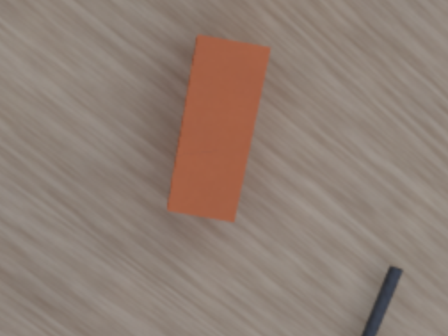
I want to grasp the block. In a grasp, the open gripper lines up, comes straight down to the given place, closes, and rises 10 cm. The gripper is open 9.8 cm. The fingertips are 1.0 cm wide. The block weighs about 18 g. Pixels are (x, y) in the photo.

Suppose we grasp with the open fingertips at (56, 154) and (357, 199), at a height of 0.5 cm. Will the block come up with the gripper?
Yes
